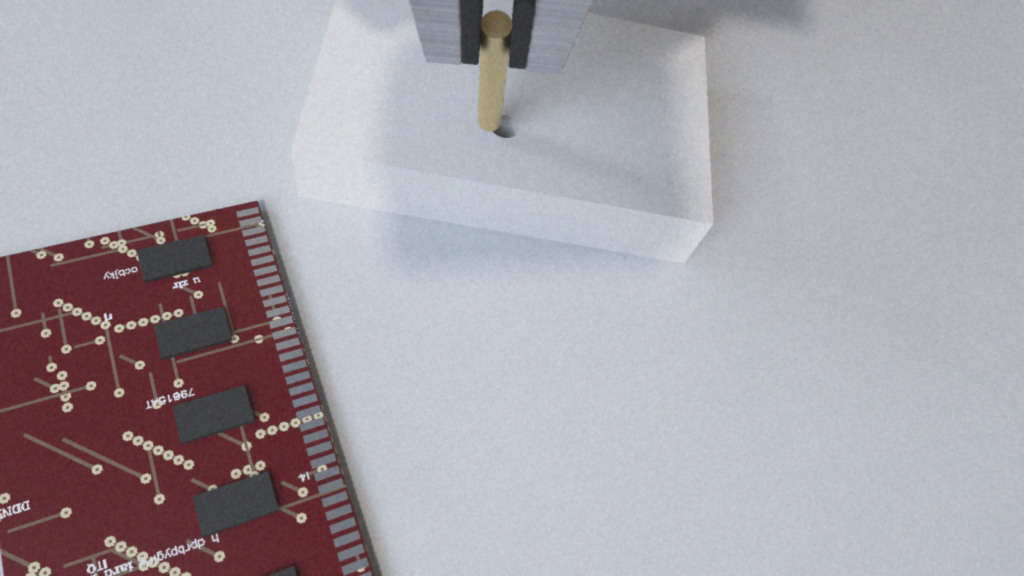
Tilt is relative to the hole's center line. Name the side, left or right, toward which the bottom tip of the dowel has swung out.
right
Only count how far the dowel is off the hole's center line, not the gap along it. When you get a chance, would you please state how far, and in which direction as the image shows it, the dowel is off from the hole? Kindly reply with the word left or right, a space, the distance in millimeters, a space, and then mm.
left 3 mm
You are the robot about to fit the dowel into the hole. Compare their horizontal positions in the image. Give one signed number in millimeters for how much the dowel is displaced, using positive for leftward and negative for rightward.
+3 mm
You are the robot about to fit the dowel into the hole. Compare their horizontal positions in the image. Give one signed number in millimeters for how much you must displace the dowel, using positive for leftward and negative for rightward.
-3 mm
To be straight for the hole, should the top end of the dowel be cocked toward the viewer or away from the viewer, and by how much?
Away from the viewer, 17°
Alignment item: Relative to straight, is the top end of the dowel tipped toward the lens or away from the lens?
The top end is tipped 17° toward the lens.
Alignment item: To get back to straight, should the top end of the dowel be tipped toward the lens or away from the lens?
The top end should be tipped 17° away from the lens.
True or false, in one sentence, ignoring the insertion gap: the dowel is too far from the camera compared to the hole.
False, it is not too far from the camera.
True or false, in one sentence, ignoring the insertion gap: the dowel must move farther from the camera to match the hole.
True, it must move farther from the camera.
